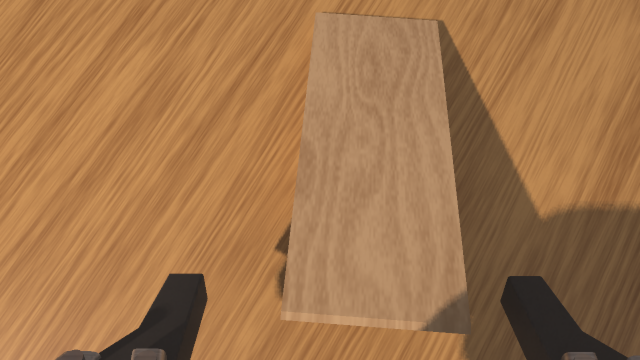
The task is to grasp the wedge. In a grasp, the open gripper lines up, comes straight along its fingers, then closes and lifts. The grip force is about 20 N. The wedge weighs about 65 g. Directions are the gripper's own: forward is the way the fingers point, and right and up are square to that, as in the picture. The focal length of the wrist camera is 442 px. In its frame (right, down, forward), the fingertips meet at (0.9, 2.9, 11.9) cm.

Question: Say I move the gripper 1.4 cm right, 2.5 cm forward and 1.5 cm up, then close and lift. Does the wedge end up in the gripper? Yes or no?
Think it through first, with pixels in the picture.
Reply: Open fingertips: (263, 190) and (531, 192)
Their height above the table: 2.2 cm
Way in: clear.
The fingers overlap it by 2.3 cm from their tips.
Width at the pads: 4.5 cm
Once gripped, the pads press on it head-on.
Weight: about 65 g
Center of mass: (370, 191)
The pads can hold that.
Answer: Yes
